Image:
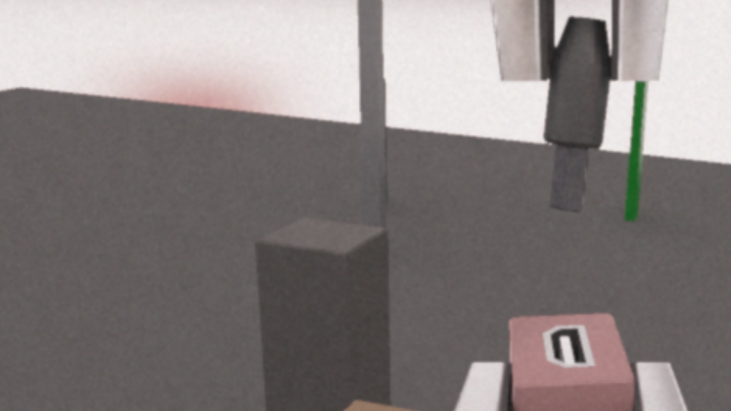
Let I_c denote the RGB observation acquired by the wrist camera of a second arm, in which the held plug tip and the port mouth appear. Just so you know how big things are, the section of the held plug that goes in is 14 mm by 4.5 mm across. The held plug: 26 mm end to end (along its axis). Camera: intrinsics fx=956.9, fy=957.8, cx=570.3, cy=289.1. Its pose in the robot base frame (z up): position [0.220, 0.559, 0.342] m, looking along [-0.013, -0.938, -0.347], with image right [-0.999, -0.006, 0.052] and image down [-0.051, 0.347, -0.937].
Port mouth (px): [567, 345]
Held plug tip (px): [566, 205]
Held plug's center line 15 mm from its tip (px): [578, 101]
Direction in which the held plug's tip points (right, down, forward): [-0.11, 0.97, 0.20]
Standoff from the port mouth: 23.9 mm
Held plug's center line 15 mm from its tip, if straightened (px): [565, 101]
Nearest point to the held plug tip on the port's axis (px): [565, 198]
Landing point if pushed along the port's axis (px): [568, 356]
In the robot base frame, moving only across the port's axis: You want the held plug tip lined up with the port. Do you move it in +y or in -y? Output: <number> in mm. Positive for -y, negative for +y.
+4.0
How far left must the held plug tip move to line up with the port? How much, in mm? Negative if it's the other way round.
+0.2
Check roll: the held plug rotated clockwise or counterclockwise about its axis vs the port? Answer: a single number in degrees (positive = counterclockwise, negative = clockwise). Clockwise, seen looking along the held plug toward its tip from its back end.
-8
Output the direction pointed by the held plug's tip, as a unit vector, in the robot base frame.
[0.06, 0.15, -0.99]
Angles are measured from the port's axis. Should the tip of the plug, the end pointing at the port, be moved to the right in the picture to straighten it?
Yes
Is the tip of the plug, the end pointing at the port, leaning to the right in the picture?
No
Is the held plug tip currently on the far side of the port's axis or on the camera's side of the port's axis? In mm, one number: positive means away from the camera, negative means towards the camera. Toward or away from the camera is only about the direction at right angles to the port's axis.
-4.0
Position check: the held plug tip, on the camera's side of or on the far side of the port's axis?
Camera's side
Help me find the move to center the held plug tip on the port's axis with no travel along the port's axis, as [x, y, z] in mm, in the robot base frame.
[0.3, -4.0, -0.1]
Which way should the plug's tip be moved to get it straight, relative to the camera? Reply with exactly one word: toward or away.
away
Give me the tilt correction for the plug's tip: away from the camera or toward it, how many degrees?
Away from the camera, 8°
